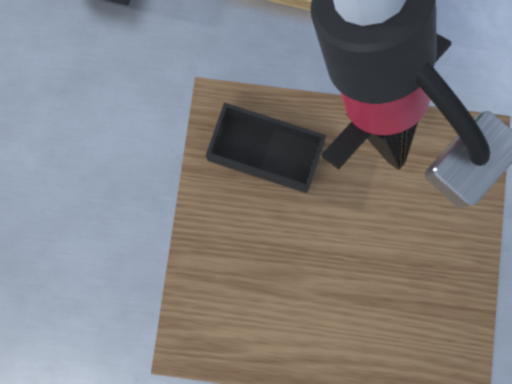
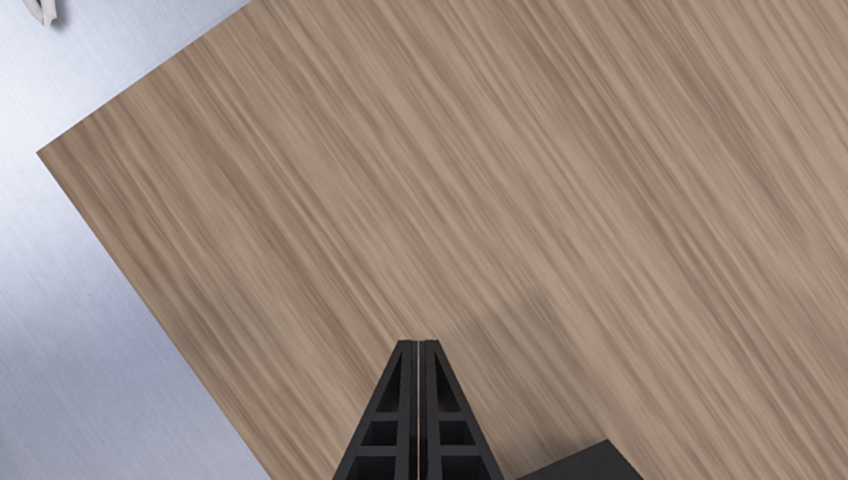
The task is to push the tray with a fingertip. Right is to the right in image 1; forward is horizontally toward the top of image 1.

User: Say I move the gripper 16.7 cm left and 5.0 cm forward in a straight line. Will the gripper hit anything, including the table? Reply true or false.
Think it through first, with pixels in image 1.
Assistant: Path of the gripper's tip: (396, 163) to (217, 110)
Height above the table: 5.8 cm to 5.8 cm
Nothing is in the way.
Answer: false
